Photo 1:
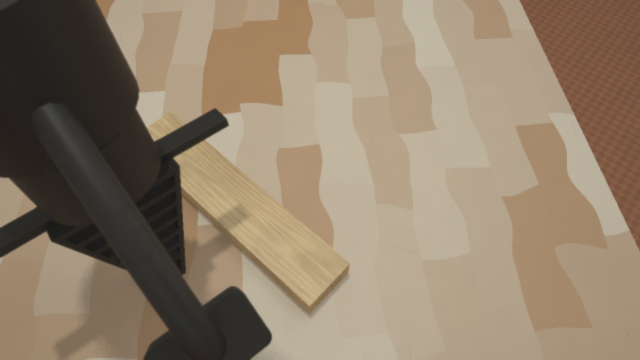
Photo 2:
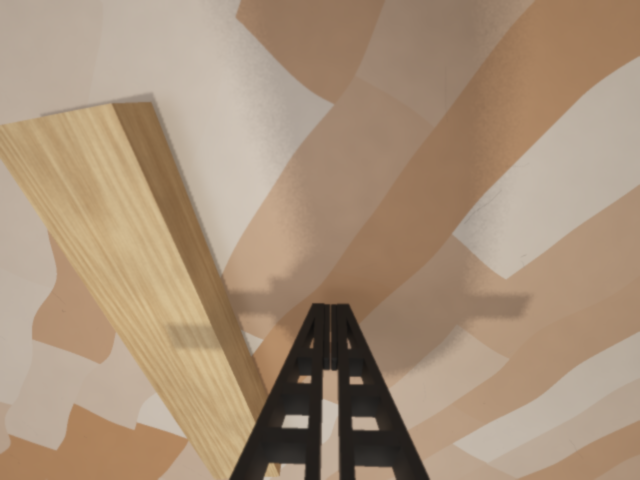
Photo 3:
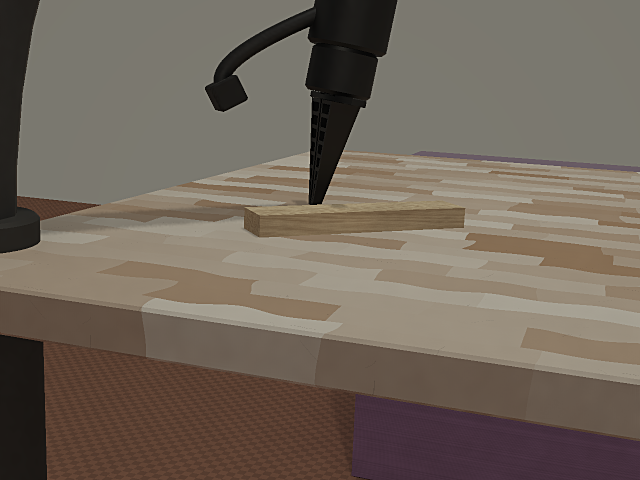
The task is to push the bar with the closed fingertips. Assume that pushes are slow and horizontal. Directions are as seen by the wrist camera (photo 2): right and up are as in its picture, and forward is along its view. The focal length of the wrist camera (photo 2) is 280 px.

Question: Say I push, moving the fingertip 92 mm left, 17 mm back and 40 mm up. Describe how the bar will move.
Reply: It slides, and turns counterclockwise by about 25° (seen from above).

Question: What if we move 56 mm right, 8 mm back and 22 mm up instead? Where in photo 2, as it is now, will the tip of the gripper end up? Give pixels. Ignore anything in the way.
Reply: (485, 254)
